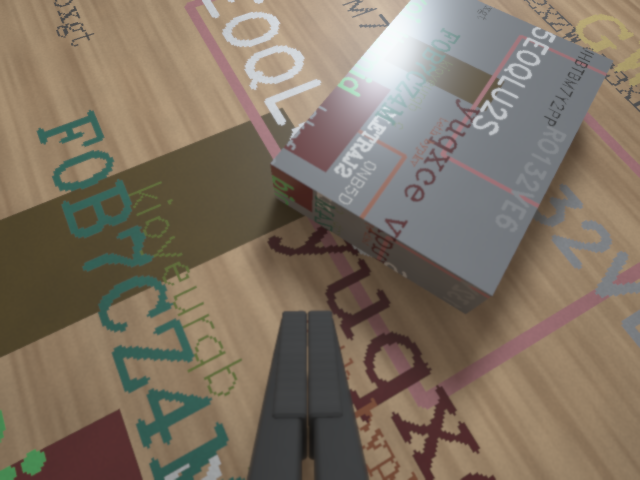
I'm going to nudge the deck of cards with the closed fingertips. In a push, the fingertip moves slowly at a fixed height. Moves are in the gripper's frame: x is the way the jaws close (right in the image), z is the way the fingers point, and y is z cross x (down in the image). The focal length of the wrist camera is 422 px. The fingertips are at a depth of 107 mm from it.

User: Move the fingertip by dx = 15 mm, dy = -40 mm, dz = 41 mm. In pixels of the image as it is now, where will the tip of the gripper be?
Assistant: (355, 144)

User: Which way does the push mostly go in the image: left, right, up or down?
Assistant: up

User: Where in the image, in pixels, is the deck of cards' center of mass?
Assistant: (445, 128)

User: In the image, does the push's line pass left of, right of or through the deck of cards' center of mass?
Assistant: Left of it

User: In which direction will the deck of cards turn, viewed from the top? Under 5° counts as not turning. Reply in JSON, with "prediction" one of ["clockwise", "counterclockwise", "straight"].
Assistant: {"prediction": "clockwise"}

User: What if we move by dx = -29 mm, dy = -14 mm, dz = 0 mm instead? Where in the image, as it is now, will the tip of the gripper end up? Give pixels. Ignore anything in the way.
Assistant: (185, 281)

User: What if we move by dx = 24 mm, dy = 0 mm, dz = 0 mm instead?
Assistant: (399, 327)
